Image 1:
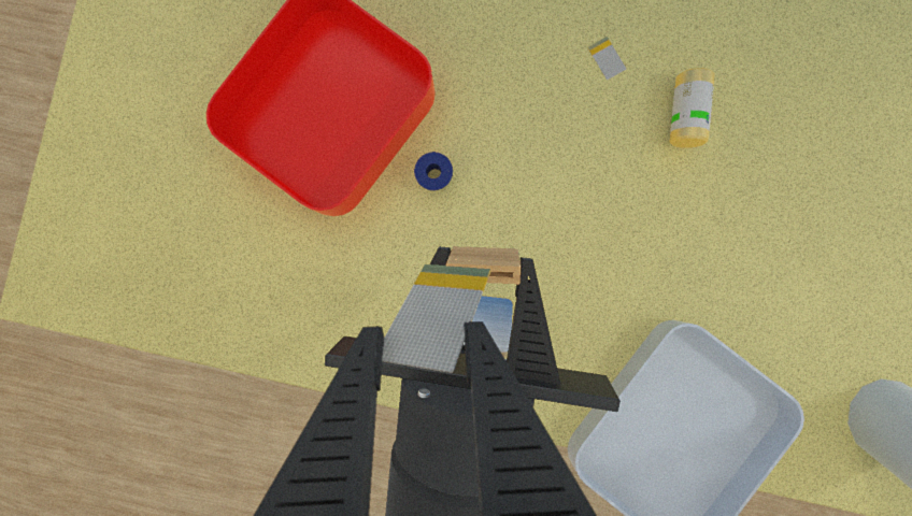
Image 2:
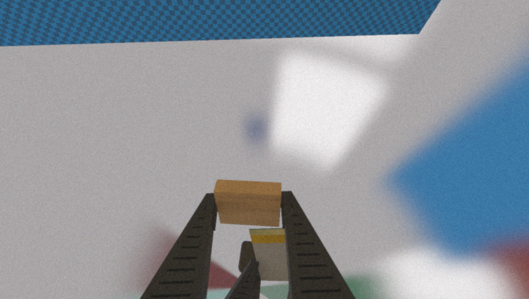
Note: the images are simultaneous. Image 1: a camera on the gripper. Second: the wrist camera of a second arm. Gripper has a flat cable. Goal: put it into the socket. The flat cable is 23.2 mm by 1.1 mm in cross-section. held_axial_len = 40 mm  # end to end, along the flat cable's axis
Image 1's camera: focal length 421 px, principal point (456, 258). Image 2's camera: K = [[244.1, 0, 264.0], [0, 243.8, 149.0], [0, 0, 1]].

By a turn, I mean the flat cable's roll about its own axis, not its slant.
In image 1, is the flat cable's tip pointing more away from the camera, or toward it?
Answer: away
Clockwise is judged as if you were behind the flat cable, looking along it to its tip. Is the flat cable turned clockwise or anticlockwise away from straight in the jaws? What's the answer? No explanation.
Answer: anticlockwise
